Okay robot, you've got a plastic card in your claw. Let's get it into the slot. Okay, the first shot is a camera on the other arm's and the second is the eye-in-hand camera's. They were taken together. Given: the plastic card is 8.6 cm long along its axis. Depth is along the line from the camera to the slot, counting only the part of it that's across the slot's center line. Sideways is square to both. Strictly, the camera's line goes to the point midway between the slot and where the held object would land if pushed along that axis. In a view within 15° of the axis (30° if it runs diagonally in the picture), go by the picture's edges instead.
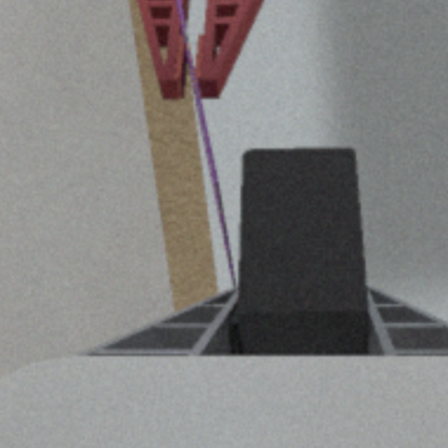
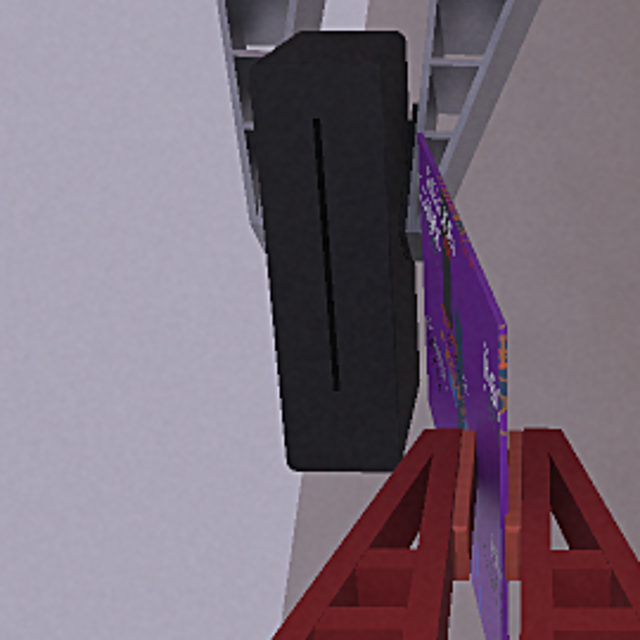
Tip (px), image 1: (229, 254)
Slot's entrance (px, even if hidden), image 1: (299, 251)
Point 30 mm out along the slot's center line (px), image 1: (297, 163)
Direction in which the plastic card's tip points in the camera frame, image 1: [0.21, 0.86, -0.47]
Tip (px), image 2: (425, 273)
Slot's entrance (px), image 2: (327, 262)
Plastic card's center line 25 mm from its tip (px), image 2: (441, 326)
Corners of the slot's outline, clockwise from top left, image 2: (313, 124), (320, 124), (340, 387), (333, 387)
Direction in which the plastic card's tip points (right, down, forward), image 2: [-0.19, -0.41, 0.89]
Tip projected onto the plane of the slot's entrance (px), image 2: (425, 272)
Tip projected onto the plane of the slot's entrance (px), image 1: (229, 256)

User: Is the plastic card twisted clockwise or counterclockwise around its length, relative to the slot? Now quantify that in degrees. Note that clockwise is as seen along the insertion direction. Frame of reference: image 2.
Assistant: 0°

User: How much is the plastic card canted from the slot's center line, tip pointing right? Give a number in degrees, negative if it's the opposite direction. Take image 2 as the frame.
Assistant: -11

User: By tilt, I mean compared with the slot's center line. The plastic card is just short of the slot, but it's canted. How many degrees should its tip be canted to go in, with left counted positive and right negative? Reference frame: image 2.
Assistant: -11°

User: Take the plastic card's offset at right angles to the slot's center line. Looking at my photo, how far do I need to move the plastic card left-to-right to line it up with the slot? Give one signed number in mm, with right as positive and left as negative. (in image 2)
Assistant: -17.8 mm

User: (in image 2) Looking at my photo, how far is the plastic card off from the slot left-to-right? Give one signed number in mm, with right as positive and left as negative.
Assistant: +17.8 mm

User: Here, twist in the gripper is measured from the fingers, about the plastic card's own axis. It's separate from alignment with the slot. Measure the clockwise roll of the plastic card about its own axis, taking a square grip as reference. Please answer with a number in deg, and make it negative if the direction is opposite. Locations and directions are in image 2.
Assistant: 0
